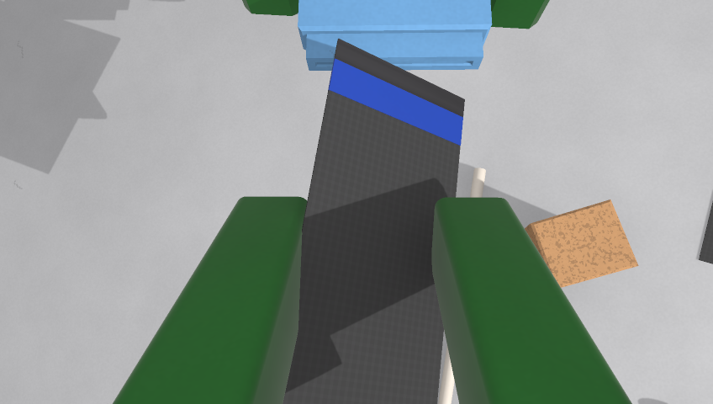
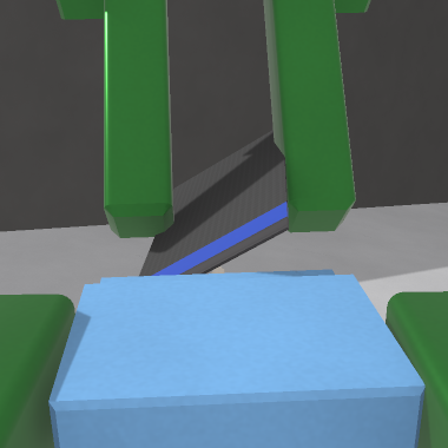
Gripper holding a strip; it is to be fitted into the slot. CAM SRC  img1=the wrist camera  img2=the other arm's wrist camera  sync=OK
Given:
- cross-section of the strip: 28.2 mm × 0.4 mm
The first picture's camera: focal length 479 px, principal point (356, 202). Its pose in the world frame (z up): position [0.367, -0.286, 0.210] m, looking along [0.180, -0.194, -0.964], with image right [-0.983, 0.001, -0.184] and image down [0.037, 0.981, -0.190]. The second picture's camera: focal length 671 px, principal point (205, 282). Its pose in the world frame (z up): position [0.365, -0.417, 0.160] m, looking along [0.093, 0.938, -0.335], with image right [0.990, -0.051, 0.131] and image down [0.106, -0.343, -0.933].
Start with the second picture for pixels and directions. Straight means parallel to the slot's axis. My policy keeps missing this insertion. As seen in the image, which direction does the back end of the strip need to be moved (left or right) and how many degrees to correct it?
Left, 8 degrees
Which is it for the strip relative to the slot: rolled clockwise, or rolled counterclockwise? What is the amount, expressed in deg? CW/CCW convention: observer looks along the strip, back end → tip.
clockwise, 31 deg
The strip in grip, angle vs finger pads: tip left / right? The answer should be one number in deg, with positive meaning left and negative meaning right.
8
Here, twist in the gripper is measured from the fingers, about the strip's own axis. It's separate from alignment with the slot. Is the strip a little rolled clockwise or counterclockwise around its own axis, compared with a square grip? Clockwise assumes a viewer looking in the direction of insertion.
clockwise
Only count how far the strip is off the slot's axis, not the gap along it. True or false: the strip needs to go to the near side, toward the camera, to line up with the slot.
False
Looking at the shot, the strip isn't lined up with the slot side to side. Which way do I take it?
Right
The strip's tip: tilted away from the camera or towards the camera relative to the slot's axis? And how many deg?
away, 3 deg
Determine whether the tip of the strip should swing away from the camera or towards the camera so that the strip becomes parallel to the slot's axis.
towards
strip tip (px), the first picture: (405, 71)
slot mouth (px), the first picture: (393, 63)
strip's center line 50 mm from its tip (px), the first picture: (367, 355)
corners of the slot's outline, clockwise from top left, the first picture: (317, 63), (470, 61), (469, 64), (318, 65)
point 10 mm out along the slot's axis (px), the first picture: (394, 113)
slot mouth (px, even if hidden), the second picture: (217, 288)
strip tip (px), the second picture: (201, 274)
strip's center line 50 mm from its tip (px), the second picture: (224, 168)
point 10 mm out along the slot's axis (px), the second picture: (213, 262)
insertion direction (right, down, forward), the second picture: [0.04, 0.39, -0.92]
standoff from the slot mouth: 2.3 mm
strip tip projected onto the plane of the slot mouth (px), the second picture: (202, 280)
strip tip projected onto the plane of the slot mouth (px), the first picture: (405, 60)
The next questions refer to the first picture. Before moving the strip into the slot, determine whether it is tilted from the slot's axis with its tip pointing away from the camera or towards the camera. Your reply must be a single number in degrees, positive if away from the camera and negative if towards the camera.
4
